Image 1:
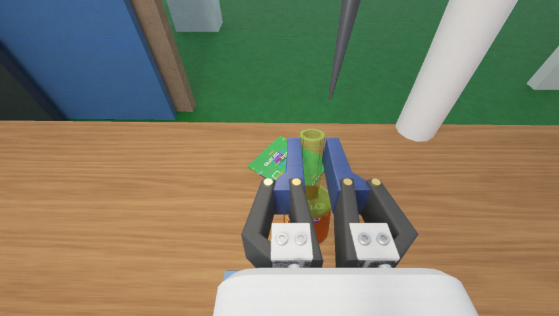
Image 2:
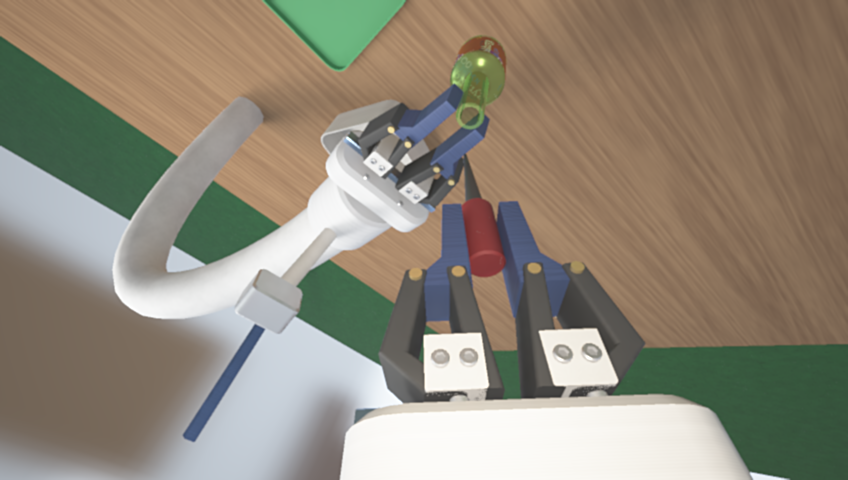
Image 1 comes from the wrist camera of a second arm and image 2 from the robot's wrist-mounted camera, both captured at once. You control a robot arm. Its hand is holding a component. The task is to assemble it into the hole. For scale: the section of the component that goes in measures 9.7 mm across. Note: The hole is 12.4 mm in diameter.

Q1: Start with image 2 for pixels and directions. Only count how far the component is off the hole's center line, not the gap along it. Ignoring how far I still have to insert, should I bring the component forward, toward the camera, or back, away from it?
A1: I should bring it forward.
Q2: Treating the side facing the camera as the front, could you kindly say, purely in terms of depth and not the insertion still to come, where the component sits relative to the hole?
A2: Behind it
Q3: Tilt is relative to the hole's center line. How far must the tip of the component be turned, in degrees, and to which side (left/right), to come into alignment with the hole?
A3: 11 degrees, right
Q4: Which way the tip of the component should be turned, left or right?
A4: It should be turned to the right.
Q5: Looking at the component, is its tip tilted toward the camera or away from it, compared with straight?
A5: away
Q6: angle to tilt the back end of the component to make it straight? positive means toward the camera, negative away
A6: -2°
